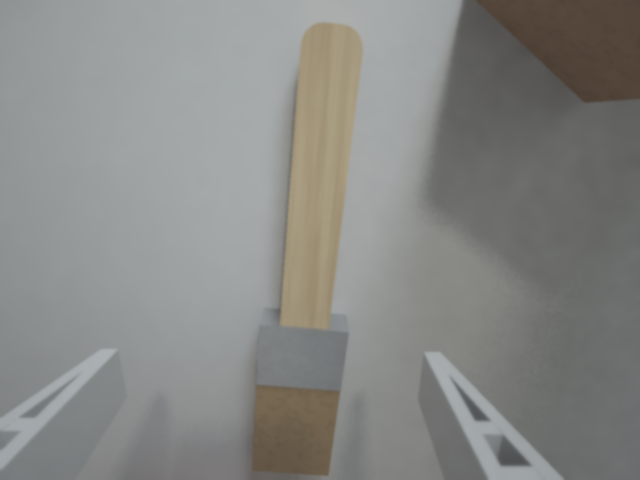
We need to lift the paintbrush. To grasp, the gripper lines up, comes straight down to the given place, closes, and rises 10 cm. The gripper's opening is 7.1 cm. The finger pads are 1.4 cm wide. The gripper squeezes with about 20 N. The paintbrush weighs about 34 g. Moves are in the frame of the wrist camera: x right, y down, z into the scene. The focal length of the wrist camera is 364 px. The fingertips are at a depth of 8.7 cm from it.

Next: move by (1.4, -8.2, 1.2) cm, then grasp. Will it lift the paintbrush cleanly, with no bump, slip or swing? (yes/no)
no

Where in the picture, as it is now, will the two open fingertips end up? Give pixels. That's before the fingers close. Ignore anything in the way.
(200, 54) and (460, 59)
